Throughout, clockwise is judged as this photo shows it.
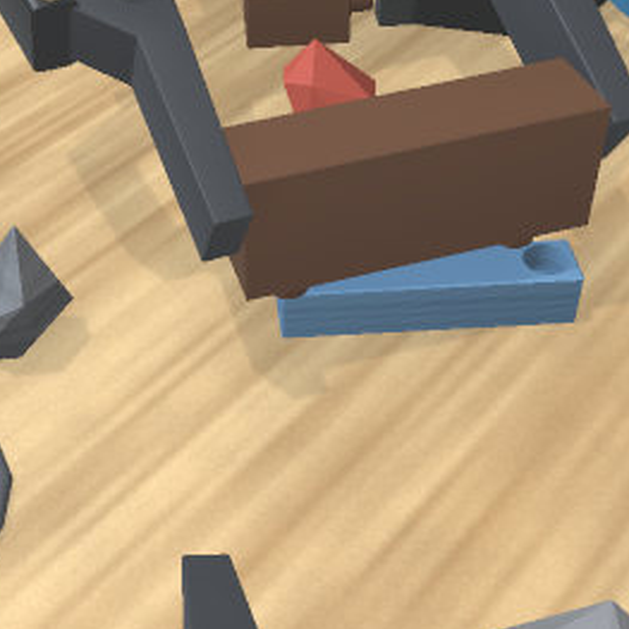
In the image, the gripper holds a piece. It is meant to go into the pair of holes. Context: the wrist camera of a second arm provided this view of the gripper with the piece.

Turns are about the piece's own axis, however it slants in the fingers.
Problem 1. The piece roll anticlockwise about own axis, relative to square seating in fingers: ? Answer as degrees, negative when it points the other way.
-4
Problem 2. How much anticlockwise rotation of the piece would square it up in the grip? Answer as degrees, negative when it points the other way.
4
